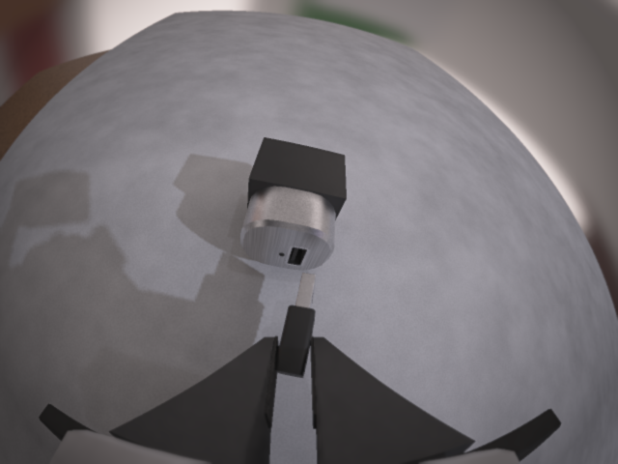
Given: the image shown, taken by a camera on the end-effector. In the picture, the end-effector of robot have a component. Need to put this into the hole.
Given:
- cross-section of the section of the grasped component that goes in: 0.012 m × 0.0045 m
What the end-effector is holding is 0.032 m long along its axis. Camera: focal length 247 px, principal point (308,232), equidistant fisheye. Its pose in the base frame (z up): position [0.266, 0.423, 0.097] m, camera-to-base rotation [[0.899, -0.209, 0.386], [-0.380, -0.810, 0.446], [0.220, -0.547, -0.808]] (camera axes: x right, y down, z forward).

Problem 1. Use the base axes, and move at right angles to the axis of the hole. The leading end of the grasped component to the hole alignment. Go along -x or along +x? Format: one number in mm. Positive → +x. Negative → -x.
-4

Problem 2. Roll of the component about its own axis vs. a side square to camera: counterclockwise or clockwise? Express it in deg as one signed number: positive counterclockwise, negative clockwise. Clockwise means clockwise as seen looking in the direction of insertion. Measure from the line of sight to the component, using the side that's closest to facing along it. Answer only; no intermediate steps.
4.3

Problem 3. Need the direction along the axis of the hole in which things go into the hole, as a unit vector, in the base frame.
[0.46, 0.89, 0.00]

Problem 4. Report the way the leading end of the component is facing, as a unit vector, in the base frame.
[0.55, 0.84, -0.01]

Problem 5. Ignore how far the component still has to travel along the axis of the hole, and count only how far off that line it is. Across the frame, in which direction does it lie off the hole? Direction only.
right

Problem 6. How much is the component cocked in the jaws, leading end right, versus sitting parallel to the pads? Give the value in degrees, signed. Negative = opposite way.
11.1

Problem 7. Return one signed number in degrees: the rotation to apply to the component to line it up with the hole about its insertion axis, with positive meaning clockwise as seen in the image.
12.4

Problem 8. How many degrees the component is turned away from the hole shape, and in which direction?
12.4° counterclockwise

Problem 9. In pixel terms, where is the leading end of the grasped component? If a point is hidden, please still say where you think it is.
(309,281)

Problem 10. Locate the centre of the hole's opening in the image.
(296,256)

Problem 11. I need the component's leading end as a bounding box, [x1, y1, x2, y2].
[302, 271, 316, 289]

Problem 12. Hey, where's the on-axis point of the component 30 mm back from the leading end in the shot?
(291,368)

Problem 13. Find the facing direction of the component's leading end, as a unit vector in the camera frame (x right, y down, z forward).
[0.18, -0.79, 0.59]

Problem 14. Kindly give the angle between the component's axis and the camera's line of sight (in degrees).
64.9°

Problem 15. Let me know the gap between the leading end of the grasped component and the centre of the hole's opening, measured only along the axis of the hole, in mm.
9 mm

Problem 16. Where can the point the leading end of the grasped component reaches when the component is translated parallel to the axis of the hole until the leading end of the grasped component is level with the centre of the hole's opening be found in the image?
(310,257)

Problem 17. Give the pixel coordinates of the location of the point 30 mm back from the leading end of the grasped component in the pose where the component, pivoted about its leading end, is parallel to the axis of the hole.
(301,370)
